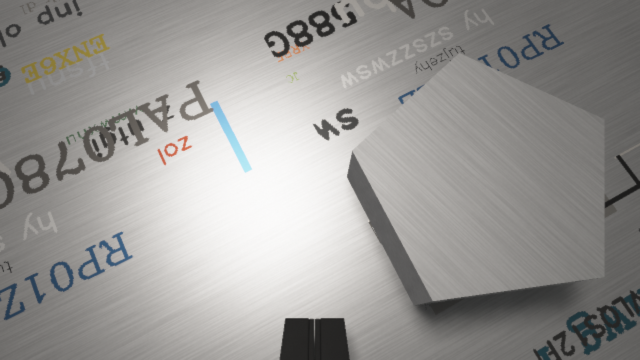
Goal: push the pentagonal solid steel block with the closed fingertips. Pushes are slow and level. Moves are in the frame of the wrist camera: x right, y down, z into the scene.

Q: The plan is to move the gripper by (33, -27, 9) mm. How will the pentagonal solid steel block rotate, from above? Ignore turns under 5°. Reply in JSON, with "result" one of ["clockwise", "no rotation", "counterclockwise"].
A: {"result": "no rotation"}
